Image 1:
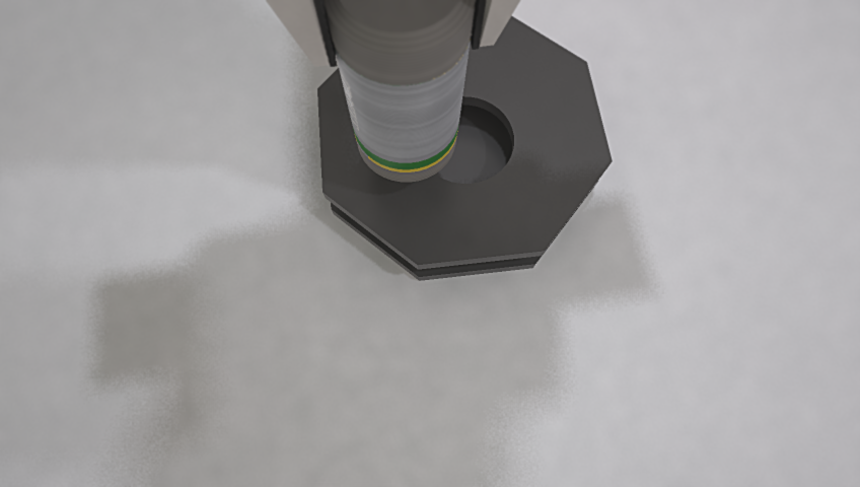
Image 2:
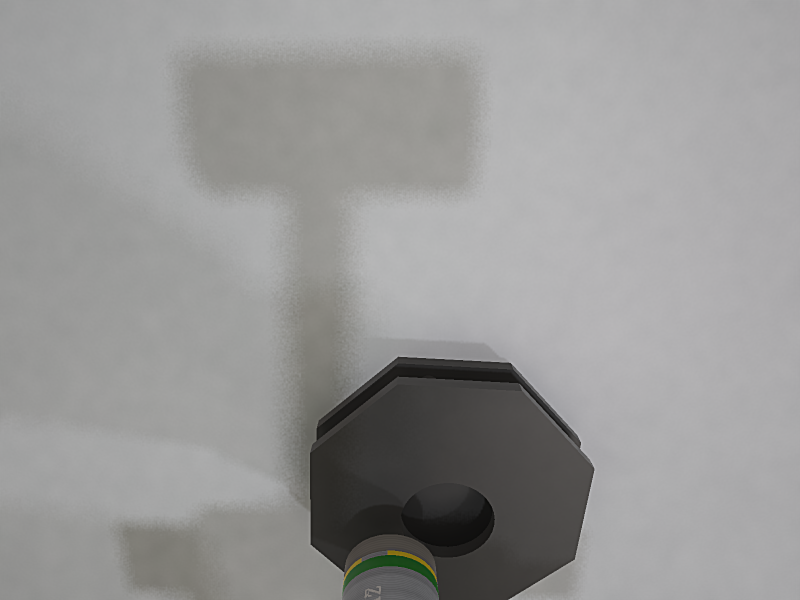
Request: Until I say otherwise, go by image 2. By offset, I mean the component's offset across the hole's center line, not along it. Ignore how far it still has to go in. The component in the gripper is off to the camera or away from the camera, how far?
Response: Away from the camera, 3.3 mm.

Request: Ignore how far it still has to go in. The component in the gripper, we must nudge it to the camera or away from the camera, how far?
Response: To the camera, 3.3 mm.

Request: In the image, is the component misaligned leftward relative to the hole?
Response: Yes
